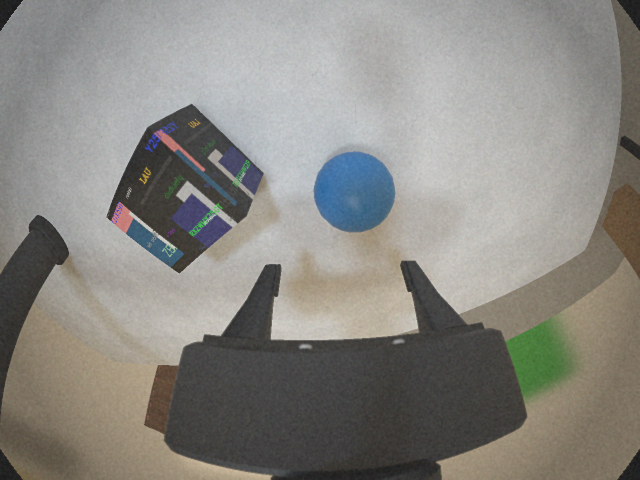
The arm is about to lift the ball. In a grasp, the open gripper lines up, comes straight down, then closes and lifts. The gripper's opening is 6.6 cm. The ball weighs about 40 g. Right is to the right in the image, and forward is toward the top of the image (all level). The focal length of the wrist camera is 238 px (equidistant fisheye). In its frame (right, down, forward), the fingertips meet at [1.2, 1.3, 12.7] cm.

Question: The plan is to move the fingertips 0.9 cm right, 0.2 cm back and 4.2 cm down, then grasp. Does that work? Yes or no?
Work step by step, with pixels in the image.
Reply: Open fingertips: [301, 221] and [397, 219]
Their height above the table: 2.5 cm
Way in: clear.
The fingers overlap it by 1.5 cm from their tips.
They only catch its edge, so the first finger pushes it aside.
Answer: No

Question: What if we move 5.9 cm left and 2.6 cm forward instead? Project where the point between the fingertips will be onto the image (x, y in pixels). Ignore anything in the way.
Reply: [222, 229]

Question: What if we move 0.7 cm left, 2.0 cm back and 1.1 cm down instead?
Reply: [327, 273]
